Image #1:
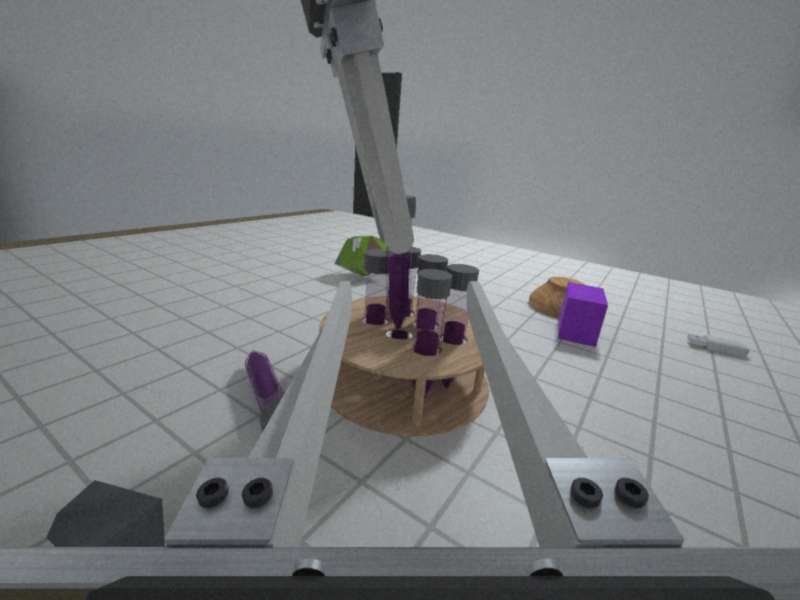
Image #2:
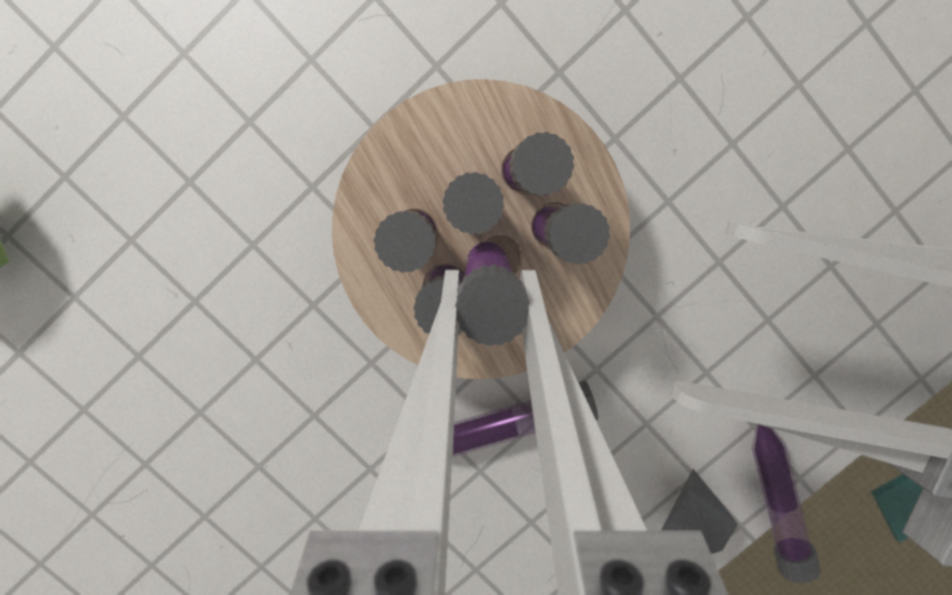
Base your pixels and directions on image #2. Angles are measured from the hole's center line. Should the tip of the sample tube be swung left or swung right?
It should be swung left.

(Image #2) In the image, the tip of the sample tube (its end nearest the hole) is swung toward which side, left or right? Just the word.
right

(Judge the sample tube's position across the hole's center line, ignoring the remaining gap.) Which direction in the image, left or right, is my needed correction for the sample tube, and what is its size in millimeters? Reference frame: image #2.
Right, 5.0 mm

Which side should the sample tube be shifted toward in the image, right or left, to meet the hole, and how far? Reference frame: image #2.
Right, 5.0 mm

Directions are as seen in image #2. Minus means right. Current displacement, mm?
5.0 mm

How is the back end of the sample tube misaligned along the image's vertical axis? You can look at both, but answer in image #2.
Tilted down

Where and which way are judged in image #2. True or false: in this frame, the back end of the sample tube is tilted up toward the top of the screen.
False
